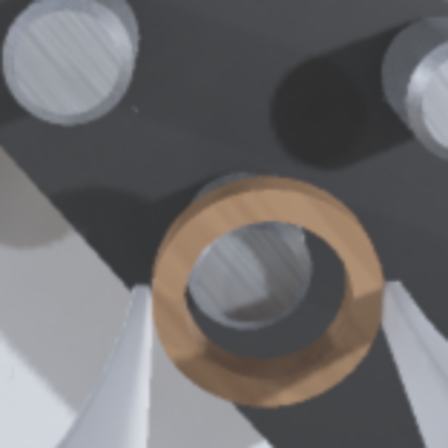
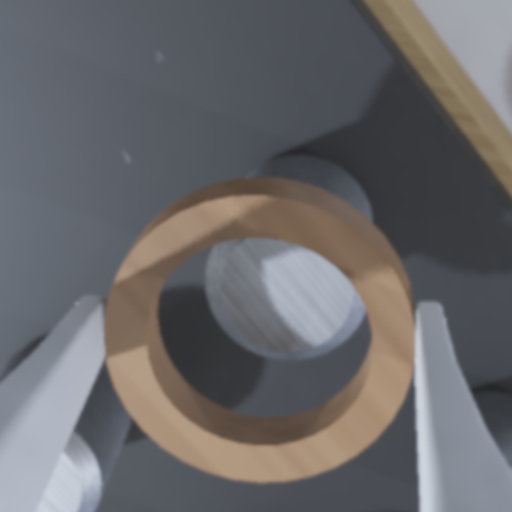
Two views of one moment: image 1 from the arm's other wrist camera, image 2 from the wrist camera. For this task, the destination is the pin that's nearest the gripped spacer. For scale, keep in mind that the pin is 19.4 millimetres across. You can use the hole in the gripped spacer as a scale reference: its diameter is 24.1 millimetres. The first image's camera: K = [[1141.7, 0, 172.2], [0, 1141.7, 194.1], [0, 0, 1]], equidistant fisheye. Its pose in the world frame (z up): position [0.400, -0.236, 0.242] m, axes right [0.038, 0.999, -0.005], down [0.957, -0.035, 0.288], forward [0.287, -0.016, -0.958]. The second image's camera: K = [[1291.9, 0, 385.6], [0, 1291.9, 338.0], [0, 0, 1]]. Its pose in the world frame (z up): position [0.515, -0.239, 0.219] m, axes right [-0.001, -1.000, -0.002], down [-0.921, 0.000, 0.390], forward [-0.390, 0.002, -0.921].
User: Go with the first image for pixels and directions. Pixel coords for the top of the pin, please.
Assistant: [249, 275]
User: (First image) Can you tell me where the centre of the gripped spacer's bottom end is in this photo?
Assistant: [265, 284]
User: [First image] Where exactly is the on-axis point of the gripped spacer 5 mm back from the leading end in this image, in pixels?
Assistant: [267, 297]
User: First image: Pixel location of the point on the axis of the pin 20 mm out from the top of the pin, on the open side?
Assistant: [258, 327]
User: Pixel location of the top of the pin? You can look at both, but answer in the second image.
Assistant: [286, 290]
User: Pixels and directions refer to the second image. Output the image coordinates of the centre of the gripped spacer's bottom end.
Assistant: [265, 320]
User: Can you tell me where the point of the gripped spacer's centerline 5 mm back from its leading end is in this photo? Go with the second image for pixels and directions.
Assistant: [261, 338]
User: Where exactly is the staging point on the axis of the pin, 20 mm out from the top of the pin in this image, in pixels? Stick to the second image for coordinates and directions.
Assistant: [272, 360]
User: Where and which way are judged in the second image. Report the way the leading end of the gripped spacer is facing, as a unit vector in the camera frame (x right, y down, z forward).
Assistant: [0.01, -0.39, 0.92]
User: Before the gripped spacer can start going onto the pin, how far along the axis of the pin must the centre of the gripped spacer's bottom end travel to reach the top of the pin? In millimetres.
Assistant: 6.6 mm
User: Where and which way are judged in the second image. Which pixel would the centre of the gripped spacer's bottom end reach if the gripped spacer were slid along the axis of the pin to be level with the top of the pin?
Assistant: [270, 298]
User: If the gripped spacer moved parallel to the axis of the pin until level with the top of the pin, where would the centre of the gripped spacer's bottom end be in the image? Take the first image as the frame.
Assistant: [262, 269]
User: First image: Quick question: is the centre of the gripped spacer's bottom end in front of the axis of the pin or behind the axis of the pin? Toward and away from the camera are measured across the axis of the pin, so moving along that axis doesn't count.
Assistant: in front
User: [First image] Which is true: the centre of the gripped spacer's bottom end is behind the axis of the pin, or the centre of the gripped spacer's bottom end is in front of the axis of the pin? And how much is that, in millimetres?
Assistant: in front, 0.8 mm
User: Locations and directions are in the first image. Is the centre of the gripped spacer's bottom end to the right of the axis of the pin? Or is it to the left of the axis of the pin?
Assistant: right
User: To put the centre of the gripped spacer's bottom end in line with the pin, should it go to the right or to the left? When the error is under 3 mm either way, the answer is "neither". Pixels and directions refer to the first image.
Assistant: neither
